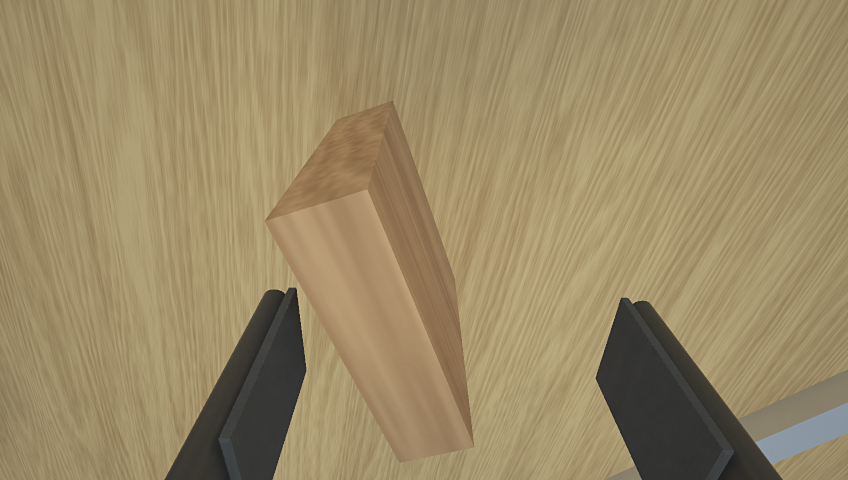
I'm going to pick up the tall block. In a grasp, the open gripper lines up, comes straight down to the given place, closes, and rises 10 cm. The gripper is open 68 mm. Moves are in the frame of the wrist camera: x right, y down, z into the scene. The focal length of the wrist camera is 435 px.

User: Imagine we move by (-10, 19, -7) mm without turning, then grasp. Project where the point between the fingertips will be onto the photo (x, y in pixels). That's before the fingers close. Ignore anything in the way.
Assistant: (408, 433)

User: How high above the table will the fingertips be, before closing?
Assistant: 80 mm

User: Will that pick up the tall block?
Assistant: No.
